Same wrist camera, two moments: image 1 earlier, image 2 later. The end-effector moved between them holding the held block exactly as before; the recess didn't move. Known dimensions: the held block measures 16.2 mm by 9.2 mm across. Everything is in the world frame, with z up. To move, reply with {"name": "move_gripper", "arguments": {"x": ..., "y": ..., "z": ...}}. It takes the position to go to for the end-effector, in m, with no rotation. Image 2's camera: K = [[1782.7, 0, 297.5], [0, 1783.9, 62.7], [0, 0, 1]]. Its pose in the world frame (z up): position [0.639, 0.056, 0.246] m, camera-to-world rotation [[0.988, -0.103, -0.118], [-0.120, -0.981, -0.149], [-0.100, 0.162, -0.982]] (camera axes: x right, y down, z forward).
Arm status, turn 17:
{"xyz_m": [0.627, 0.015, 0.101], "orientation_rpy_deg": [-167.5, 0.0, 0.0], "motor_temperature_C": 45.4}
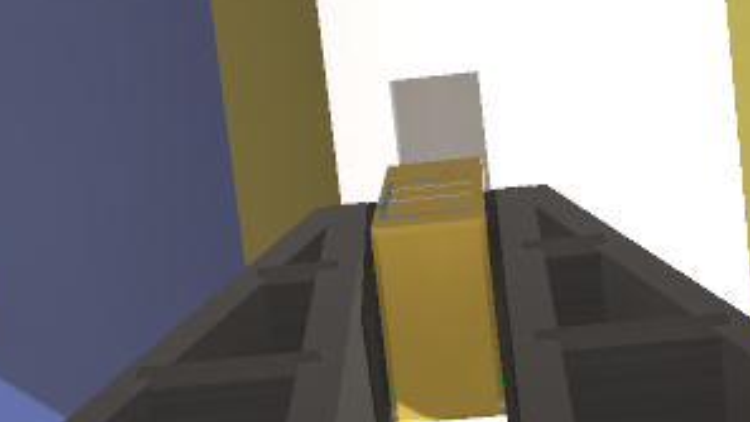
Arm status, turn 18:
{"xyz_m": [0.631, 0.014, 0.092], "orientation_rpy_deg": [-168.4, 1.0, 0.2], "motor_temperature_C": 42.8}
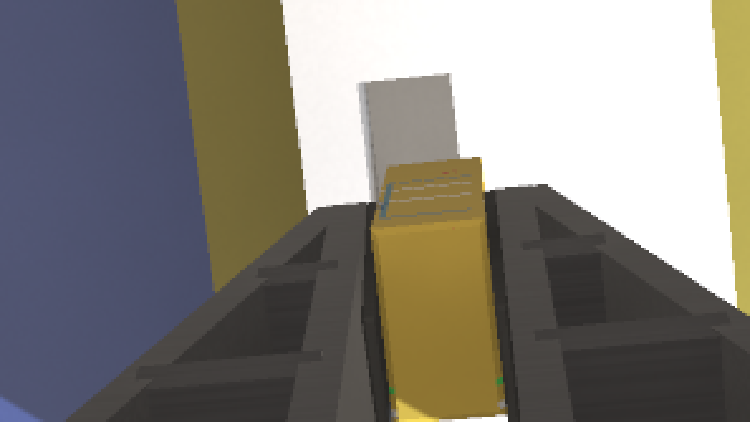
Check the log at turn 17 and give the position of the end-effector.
[0.627, 0.015, 0.101]
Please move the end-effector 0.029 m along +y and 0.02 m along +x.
{"name": "move_gripper", "arguments": {"x": 0.651, "y": 0.043, "z": 0.092}}
